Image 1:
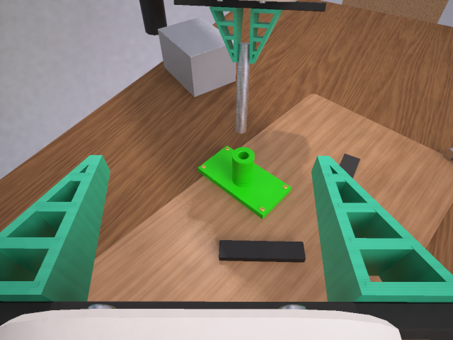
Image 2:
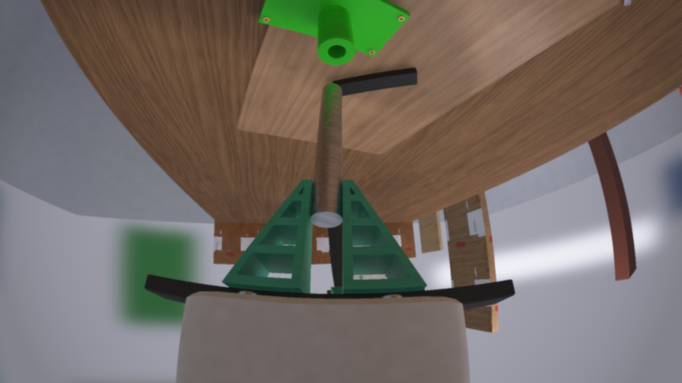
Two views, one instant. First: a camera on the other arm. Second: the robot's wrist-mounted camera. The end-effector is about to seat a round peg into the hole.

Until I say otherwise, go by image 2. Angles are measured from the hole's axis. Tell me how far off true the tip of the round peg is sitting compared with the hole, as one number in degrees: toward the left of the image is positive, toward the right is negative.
-3°
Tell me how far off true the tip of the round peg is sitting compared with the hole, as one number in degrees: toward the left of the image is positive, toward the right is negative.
-3°
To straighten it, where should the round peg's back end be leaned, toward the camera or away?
It should be leaned away from the camera.
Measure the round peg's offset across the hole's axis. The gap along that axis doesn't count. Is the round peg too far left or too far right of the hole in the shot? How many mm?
Left, 4.3 mm
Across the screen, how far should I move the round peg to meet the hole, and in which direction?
4.3 mm to the right
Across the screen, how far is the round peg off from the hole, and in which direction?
4.3 mm to the left
